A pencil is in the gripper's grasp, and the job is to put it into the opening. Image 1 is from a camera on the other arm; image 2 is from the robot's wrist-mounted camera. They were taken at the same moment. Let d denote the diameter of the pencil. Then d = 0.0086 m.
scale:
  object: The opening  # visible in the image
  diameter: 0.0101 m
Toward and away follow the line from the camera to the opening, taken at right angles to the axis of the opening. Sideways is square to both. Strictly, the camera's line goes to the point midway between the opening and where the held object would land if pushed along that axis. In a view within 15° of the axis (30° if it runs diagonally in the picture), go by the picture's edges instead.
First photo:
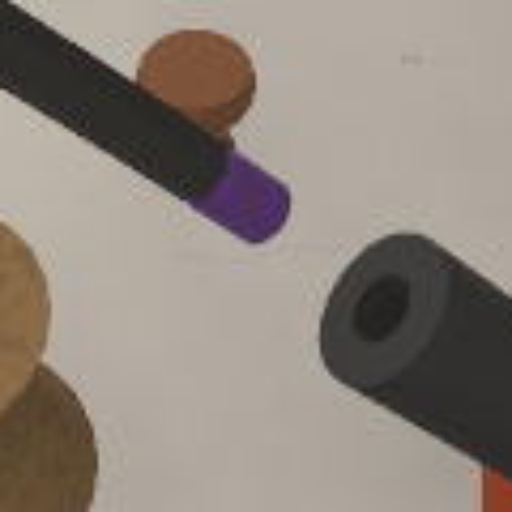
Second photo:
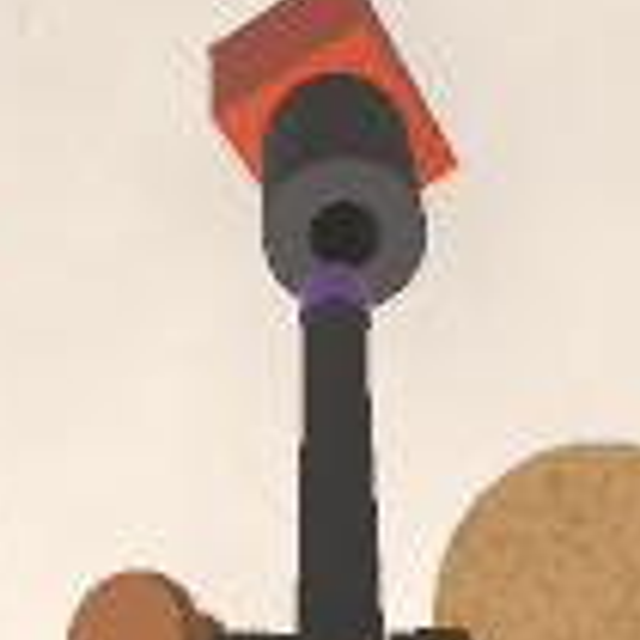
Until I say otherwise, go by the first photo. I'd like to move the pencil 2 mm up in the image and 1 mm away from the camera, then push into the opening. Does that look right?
No. That move goes the wrong way. Move the pencil 2 mm down in the image and 1 mm away from the camera. Then push it straight in.
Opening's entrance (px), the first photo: (381, 308)
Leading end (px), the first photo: (270, 217)
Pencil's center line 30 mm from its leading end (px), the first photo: (85, 95)
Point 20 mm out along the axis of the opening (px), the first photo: (275, 241)
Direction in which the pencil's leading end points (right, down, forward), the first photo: [0.73, 0.31, 0.61]
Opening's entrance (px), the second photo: (344, 236)
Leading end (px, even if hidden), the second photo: (334, 292)
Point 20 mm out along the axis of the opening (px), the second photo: (349, 292)
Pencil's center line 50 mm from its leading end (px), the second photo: (337, 463)
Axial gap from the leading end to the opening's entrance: 23 mm
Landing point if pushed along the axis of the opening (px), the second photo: (330, 226)
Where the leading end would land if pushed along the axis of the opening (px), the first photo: (393, 295)
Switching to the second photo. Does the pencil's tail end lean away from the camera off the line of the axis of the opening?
No
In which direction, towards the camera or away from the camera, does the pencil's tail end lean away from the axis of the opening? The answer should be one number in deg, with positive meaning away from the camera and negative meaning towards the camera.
-2
